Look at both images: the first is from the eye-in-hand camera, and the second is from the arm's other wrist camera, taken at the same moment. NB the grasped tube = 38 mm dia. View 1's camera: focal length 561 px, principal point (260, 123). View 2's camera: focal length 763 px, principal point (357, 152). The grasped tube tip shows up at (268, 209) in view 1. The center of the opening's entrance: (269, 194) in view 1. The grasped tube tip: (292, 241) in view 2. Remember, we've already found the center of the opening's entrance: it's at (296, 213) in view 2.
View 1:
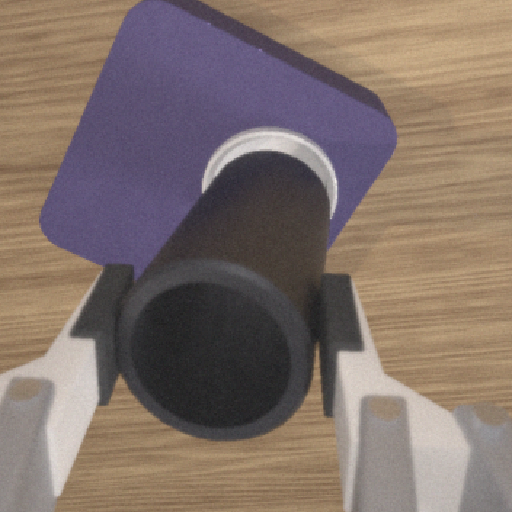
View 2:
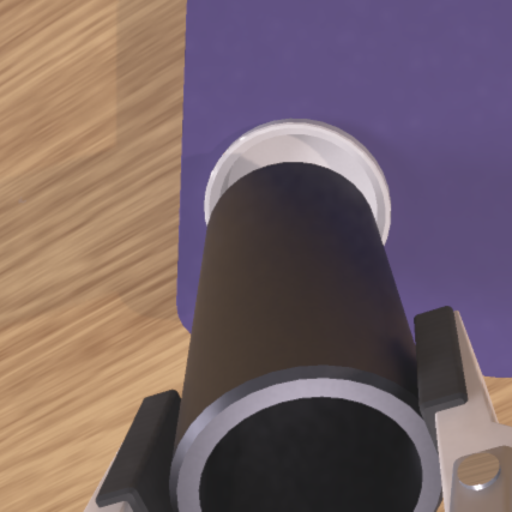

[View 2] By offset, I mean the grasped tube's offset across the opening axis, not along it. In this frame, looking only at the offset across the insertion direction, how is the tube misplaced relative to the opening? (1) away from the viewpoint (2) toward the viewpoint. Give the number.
1

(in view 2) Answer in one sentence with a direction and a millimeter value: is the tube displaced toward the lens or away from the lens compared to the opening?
It is displaced 1.2 mm away from the lens.

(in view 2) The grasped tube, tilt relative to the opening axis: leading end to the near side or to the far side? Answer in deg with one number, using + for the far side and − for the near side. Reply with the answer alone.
-1

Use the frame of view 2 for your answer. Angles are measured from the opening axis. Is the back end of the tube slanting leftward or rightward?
It slants rightward.

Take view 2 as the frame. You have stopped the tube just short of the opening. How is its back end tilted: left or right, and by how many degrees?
Right, 10°

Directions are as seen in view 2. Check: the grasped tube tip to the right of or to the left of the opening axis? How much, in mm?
Right, 1.1 mm

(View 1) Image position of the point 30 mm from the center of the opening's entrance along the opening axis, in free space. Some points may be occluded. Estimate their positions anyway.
(266, 245)

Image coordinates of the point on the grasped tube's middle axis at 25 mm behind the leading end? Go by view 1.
(254, 245)

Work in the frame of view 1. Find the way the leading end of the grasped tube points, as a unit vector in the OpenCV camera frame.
[0.16, -0.22, 0.96]

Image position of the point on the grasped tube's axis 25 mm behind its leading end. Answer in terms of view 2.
(297, 301)

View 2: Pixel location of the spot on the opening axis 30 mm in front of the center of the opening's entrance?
(278, 267)

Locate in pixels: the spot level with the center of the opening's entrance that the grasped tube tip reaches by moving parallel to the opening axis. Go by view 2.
(299, 219)

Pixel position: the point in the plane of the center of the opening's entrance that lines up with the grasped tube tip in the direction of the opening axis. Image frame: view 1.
(269, 190)

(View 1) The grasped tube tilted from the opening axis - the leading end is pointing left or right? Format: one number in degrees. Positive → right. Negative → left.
7

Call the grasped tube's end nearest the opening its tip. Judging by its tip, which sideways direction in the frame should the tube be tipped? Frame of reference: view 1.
Left
